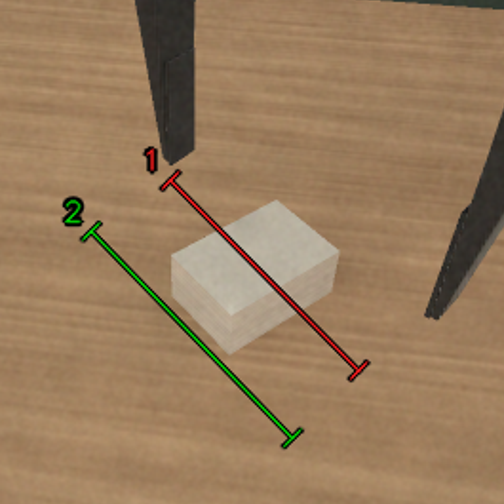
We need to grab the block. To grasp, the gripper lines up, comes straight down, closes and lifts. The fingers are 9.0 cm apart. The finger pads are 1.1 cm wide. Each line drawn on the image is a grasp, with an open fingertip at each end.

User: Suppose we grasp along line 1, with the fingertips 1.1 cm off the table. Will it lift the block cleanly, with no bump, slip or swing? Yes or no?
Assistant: Yes
